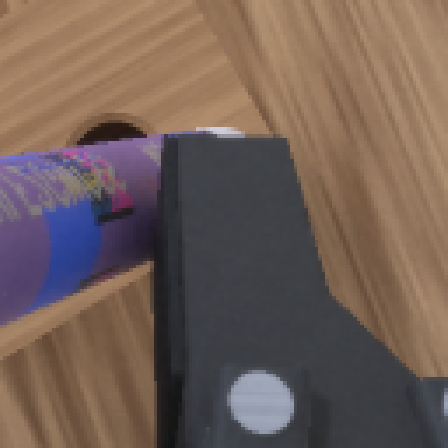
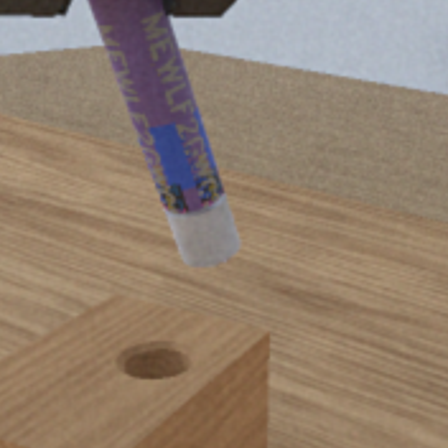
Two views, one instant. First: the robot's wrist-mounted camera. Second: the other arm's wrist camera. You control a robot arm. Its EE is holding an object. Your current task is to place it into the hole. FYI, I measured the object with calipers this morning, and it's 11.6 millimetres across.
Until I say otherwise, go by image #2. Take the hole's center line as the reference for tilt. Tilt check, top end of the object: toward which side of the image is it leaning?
Left

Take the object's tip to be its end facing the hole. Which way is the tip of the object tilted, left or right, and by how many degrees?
Right, 16 degrees

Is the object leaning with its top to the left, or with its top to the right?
Top to the left

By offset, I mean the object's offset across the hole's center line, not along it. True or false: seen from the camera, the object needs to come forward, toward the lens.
True

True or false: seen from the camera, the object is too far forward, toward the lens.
False

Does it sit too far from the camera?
Yes.

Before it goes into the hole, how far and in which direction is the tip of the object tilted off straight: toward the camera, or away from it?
8° away from the camera

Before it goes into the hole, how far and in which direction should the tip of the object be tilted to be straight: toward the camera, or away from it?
8° toward the camera

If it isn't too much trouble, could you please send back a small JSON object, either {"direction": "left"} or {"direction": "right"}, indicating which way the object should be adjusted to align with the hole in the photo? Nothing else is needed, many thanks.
{"direction": "left"}

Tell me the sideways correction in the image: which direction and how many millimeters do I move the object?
Left, 10.9 mm

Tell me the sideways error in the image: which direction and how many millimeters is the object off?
Right, 10.9 mm
